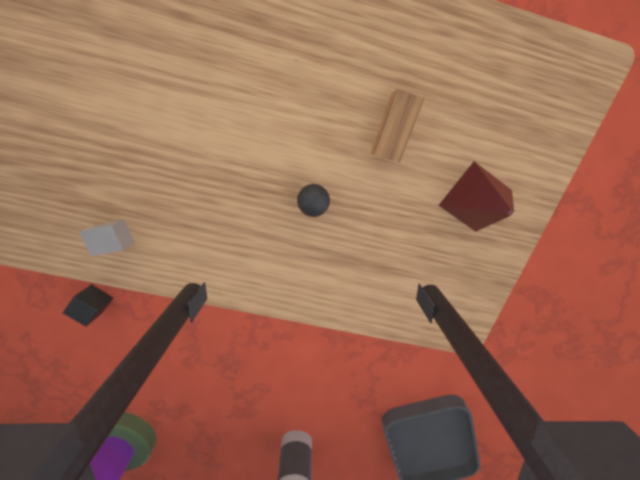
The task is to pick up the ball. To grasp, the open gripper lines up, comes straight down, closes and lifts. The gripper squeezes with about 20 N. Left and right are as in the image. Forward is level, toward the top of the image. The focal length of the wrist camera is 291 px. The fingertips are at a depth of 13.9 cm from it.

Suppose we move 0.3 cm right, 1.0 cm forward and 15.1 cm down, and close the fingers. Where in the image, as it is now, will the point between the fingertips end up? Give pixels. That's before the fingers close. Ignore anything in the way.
(316, 200)

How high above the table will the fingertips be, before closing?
1.7 cm

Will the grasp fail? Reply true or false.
false
